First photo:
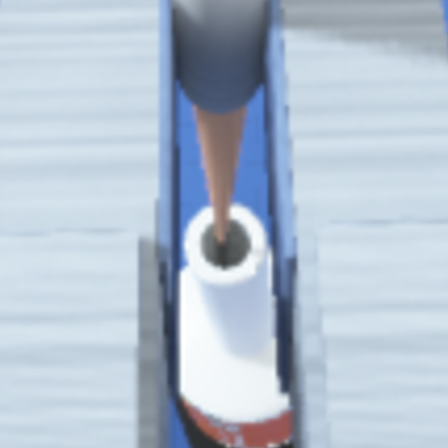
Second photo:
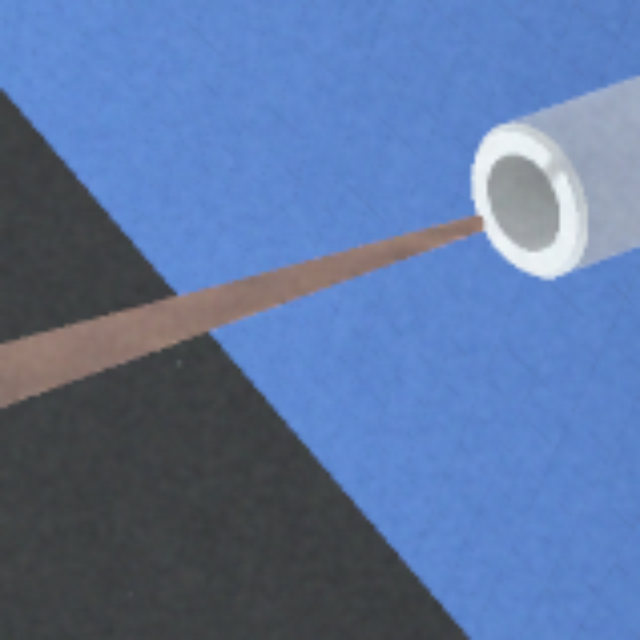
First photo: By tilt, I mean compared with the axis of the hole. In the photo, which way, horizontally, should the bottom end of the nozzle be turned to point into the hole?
Right
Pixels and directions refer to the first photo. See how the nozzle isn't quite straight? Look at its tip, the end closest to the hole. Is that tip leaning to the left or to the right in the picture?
Left
